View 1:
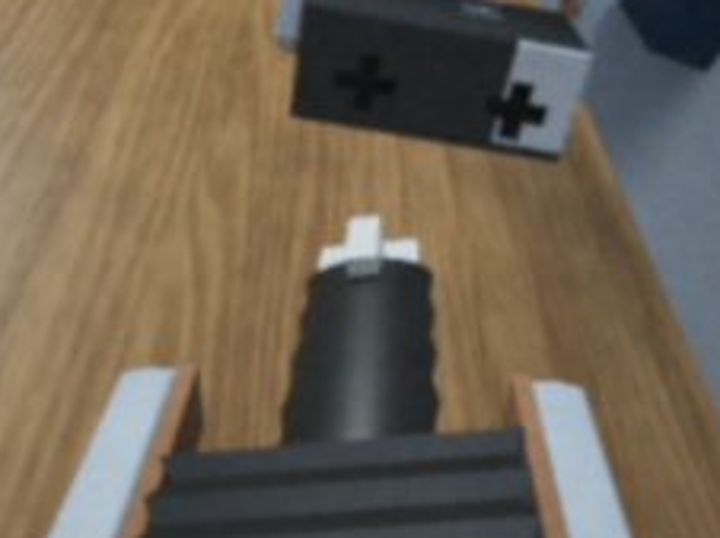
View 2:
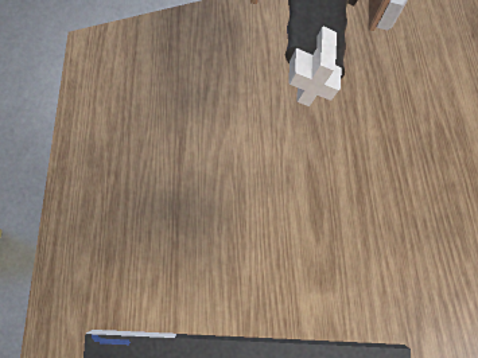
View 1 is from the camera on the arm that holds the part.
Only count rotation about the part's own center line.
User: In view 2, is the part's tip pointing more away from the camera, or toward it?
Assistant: toward

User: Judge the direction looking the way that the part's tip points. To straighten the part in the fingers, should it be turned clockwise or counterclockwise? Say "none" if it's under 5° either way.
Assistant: clockwise

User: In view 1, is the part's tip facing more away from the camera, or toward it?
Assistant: away
